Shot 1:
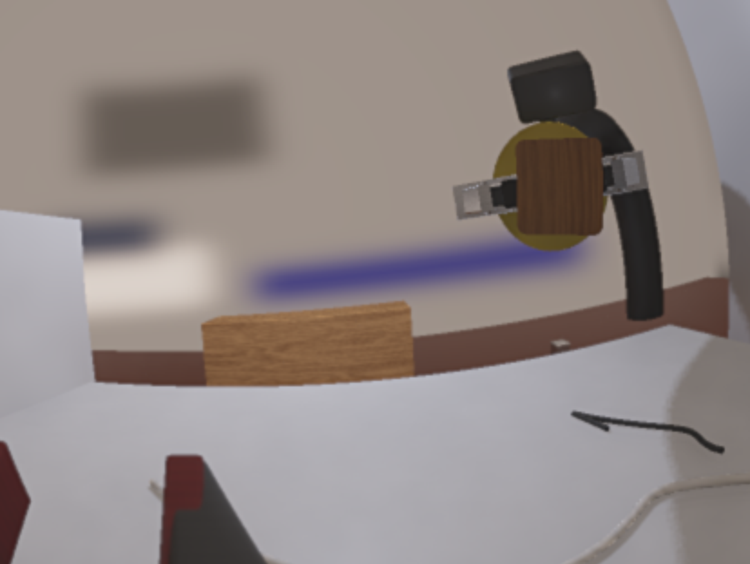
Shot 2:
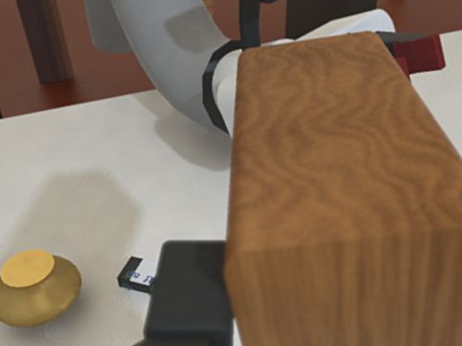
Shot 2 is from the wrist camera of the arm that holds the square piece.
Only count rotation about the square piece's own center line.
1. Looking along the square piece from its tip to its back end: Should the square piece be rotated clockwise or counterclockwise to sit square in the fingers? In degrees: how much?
counterclockwise, 9°
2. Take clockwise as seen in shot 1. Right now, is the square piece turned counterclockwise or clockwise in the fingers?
clockwise
